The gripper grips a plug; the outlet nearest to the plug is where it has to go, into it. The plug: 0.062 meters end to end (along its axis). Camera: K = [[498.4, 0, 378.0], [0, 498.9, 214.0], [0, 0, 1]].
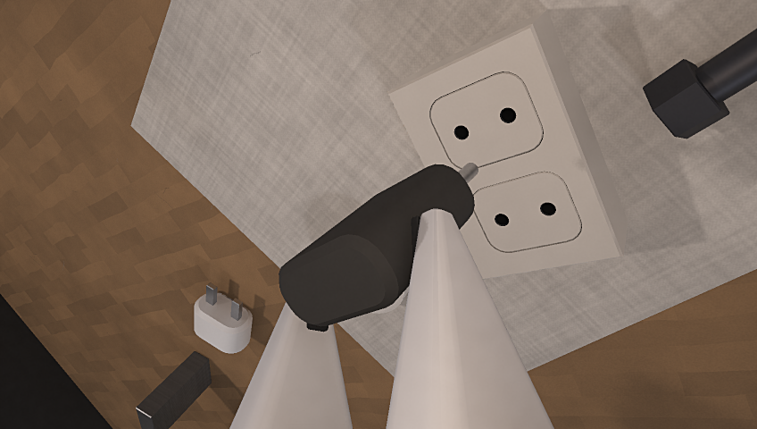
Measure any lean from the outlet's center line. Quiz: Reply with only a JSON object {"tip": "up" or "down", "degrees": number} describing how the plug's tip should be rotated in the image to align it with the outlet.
{"tip": "up", "degrees": 2}
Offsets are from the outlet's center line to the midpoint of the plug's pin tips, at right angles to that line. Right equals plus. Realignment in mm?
-1 mm
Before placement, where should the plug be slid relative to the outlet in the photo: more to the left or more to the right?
It should be slid more to the left.
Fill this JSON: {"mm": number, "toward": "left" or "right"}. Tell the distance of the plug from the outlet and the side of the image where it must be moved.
{"mm": 1, "toward": "left"}
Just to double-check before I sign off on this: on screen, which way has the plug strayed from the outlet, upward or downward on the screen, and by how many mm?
Downward, 3 mm
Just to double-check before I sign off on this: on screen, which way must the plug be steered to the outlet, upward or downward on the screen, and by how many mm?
Upward, 3 mm
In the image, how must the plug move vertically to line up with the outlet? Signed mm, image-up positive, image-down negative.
+3 mm
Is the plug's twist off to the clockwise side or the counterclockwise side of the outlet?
counterclockwise
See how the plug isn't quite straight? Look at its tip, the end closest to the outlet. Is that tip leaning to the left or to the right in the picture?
Right
